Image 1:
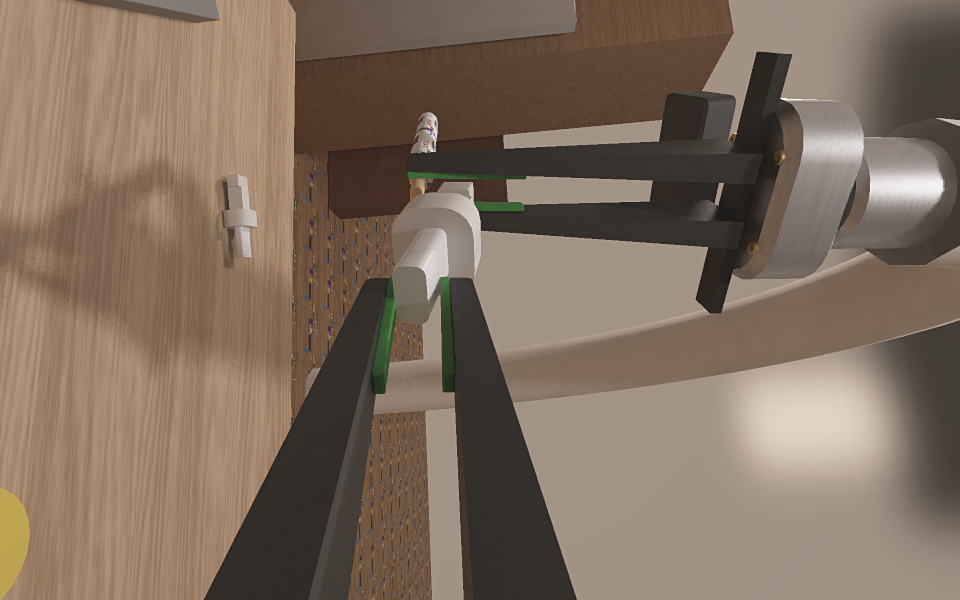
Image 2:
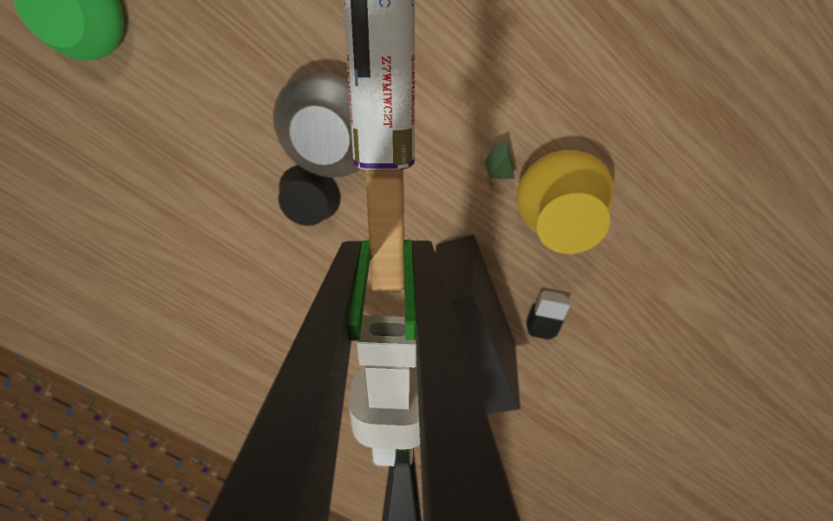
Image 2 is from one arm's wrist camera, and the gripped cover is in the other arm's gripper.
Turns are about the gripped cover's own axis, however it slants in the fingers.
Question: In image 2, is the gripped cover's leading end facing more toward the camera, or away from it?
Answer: Toward
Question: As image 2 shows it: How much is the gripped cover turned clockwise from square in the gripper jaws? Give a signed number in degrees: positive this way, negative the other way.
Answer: 3
